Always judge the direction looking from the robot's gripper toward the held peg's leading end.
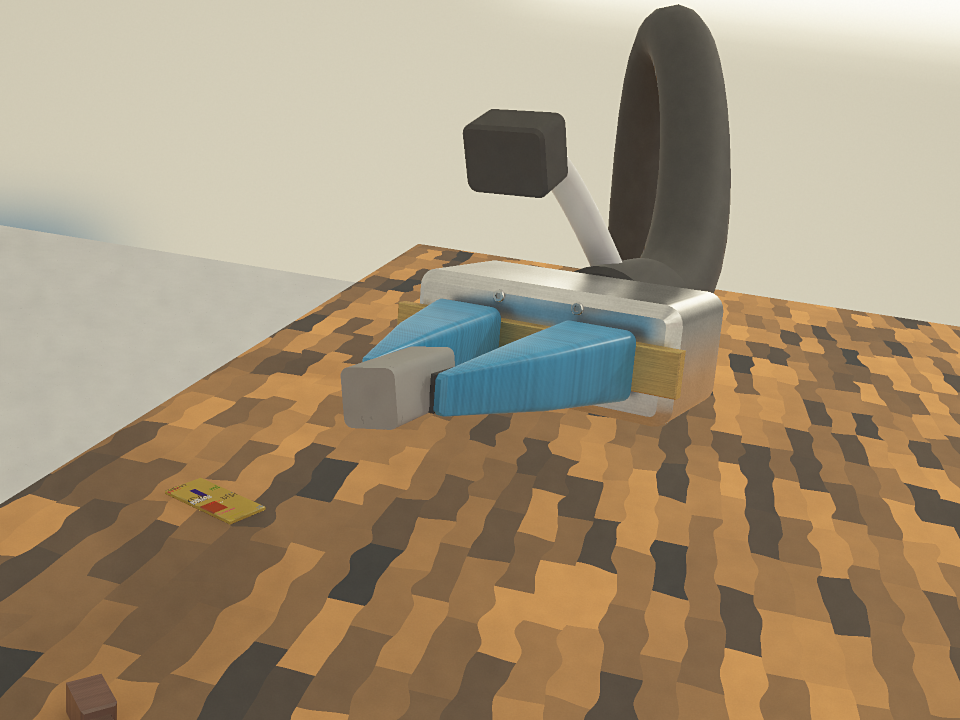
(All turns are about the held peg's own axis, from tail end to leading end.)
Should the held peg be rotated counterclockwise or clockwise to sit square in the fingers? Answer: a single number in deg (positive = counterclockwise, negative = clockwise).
9
